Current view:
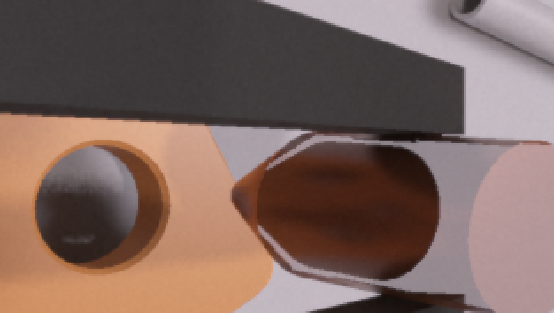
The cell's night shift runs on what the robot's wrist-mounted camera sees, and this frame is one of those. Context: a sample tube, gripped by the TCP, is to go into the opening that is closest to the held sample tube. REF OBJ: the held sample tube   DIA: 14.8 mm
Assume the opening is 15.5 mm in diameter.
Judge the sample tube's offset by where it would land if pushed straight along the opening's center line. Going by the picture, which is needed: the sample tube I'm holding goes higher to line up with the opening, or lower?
lower

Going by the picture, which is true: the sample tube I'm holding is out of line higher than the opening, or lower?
higher

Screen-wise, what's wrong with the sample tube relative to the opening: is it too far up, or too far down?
It's too far up on the screen.

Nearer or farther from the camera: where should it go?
nearer
